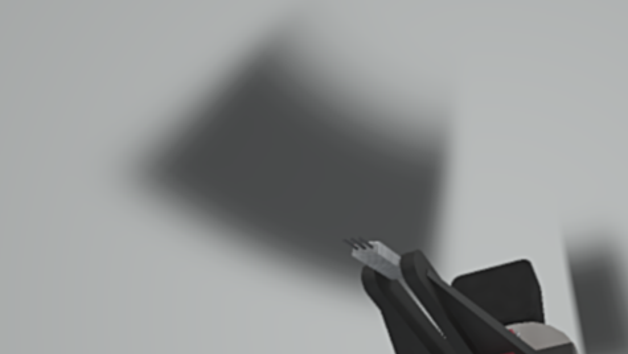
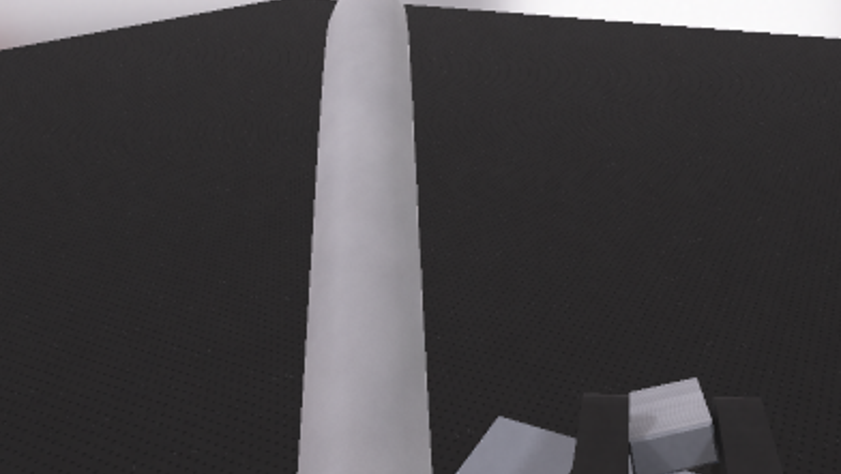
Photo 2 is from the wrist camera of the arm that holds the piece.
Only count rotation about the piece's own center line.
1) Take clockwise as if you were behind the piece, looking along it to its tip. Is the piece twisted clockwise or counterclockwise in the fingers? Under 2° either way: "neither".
Counterclockwise
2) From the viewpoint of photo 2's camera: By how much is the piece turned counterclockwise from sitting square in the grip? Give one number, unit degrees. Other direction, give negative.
+12
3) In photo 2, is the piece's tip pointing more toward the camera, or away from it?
Away
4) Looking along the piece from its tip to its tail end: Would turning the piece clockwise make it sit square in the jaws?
No
